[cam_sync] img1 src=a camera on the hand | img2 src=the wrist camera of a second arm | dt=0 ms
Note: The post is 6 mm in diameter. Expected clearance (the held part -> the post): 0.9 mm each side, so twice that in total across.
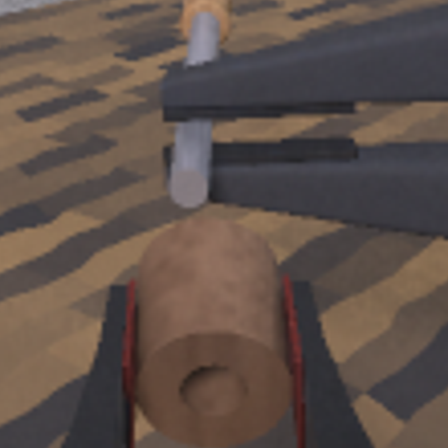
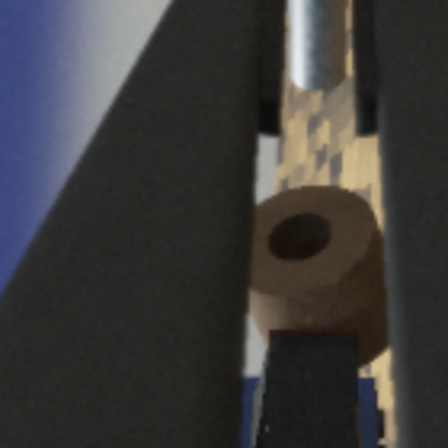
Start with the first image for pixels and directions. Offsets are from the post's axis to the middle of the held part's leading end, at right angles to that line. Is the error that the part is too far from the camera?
No
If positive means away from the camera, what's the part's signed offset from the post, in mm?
-3 mm
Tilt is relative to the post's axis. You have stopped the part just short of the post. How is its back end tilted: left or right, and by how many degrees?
Right, 6°
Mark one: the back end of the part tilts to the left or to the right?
right
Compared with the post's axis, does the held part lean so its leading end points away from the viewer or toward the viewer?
toward
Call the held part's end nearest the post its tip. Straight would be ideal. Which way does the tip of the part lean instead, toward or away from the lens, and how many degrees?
Toward the lens, 14°
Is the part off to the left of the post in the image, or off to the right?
It's off to the right.
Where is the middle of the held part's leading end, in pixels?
(208, 271)
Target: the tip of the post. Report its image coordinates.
(188, 188)
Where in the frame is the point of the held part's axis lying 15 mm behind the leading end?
(213, 384)
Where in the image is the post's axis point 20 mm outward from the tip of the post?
(180, 273)
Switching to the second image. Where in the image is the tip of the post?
(318, 72)
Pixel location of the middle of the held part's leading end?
(299, 236)
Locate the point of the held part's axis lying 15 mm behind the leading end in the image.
(332, 315)
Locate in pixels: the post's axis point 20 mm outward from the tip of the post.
(318, 196)
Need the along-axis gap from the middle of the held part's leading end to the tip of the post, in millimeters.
23 mm
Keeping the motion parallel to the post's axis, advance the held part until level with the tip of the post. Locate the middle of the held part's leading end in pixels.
(297, 97)
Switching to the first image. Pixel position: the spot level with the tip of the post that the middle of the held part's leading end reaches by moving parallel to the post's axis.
(214, 174)
